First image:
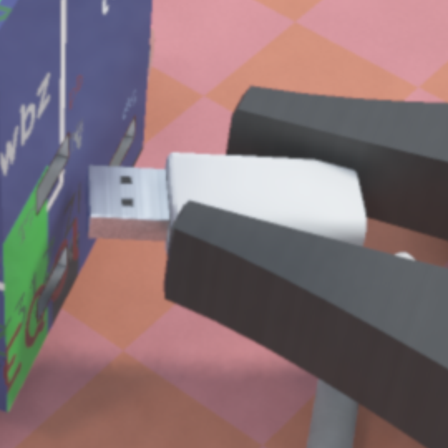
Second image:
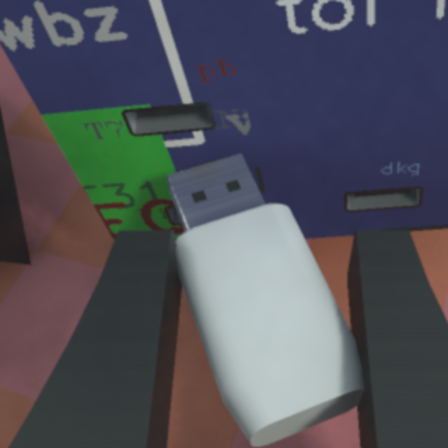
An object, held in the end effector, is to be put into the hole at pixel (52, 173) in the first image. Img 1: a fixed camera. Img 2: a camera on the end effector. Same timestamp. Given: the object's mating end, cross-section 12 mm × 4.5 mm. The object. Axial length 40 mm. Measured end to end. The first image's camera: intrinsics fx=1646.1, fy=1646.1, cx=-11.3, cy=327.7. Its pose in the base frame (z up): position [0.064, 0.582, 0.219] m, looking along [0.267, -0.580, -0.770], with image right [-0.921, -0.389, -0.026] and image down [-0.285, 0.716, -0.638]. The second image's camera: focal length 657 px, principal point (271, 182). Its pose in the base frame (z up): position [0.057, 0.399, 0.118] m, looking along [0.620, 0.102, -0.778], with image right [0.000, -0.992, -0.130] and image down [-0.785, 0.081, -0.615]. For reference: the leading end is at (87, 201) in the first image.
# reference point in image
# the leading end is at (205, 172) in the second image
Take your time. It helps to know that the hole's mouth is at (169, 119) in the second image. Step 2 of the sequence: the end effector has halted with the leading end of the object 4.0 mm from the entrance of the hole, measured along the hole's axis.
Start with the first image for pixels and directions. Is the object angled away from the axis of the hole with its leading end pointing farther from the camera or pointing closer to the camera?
Closer
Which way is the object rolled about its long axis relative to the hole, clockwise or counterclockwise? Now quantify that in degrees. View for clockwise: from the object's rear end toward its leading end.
Clockwise, 7 deg
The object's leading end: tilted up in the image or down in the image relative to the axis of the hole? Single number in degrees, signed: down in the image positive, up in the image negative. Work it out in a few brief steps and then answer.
Leading end at (87, 201)
30 mm back along its center line: (286, 211)
If it were straight, that would be at (281, 255)
The difference has a component of 44.5 px up in the image
At about 6.83 px/mm, that's 44.5 / 6.83 = 6.5 mm
Its rear end leans asin(6.5 / 30) = 13° that way, so its leading end points down in the image
Final answer: 13
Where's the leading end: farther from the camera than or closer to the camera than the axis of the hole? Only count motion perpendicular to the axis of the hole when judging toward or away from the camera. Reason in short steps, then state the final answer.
The first image: leading end at (87, 201), hole at (52, 173)
The second image: leading end at (205, 172), hole at (169, 119)
Let g be the gap along the axis, d the offset away from the first image's camera, and s the offset downward in the first image
s ≈ 2.5 mm
In the first image it looks 6.1 mm out along the axis: 0.97 g + 0.26 d = 6.1
In the second image it looks 6.5 mm across the axis (right is positive): 0.89 d - 0.47 s = 6.5
Solving: g = 4.0 mm, d = 8.6 mm
Final answer: Farther
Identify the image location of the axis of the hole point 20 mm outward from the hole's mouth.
(184, 210)
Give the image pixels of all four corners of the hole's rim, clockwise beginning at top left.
(68, 134), (68, 157), (37, 213), (37, 190)
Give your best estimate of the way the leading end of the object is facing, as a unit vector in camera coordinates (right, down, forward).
[-1.00, -0.05, -0.02]
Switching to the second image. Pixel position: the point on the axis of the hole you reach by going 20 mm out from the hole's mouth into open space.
(154, 231)
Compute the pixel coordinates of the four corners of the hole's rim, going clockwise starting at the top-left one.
(124, 112), (206, 104), (212, 126), (134, 134)
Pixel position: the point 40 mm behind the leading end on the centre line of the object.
(308, 416)
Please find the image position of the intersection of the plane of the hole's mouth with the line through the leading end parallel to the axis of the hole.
(206, 152)
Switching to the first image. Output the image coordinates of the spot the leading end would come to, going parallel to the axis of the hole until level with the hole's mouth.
(62, 194)
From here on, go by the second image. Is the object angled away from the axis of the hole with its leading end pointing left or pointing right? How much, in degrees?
Left, 21 deg
